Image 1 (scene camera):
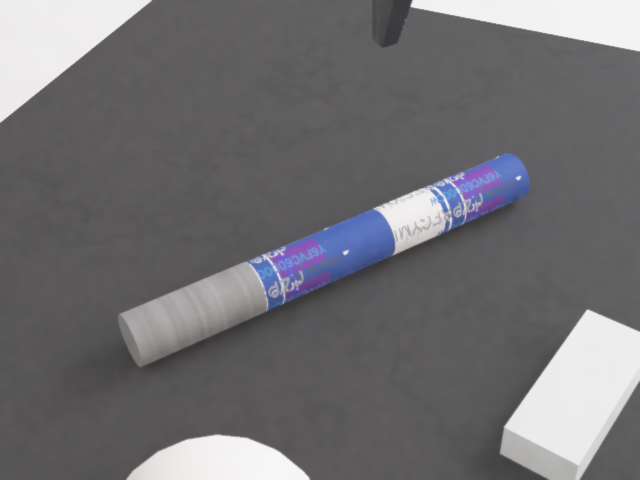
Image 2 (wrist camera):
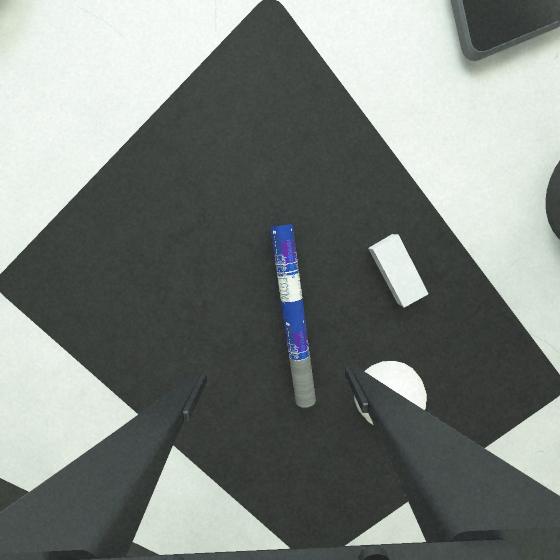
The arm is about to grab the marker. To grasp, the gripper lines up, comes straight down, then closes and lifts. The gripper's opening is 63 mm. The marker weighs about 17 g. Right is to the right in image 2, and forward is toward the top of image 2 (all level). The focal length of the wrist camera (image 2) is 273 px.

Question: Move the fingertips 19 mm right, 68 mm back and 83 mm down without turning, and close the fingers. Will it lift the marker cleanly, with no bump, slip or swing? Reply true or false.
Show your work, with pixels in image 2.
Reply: Open fingertips: (260, 398) and (338, 394)
Their height above the table: 8 mm
Way in: clear.
The fingers overlap it by 8 mm from their tips.
Width at the pads: 15 mm
Once gripped, the pads press on it head-on.
Weight: about 17 g
Center of mass: (294, 319), 66 mm horizontally from the middle of where it's gripped
The pads can hold that.
Answer: true

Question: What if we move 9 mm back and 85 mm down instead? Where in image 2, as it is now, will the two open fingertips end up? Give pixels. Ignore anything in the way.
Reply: (235, 327) and (316, 324)

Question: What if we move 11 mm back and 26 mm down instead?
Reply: (219, 368) and (332, 364)

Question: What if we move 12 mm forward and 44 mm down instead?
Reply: (223, 320) and (327, 315)

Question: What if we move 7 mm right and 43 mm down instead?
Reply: (235, 338) and (338, 334)

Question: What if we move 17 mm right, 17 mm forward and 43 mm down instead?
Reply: (251, 312) and (356, 308)

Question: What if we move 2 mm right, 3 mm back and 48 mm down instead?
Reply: (228, 340) and (328, 336)

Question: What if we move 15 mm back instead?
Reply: (208, 406) and (343, 400)

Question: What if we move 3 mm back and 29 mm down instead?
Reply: (219, 354) and (331, 349)
